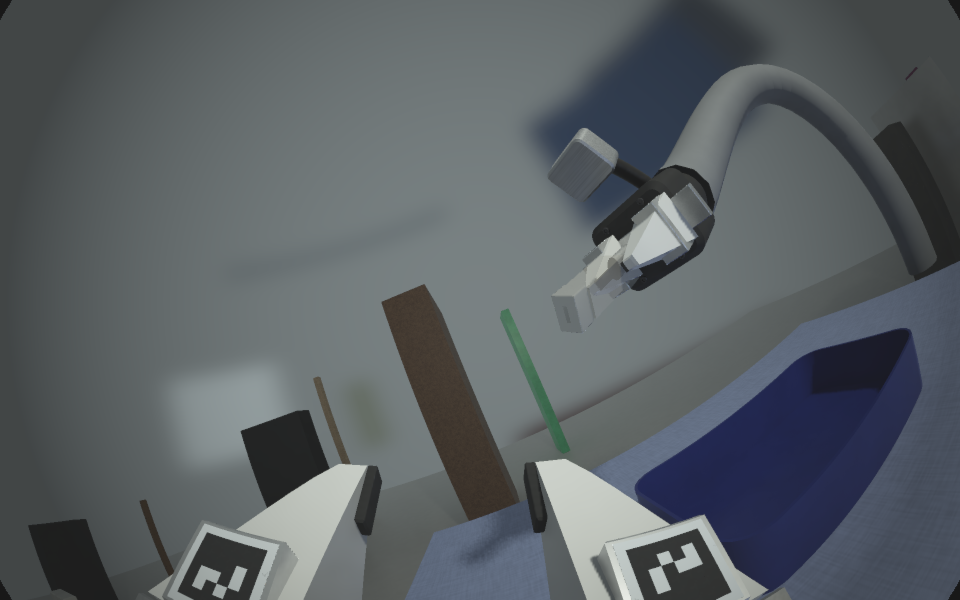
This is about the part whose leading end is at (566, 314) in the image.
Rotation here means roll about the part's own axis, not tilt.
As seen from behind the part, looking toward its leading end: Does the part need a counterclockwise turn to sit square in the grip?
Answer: no
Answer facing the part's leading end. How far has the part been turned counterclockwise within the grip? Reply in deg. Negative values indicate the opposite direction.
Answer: -29
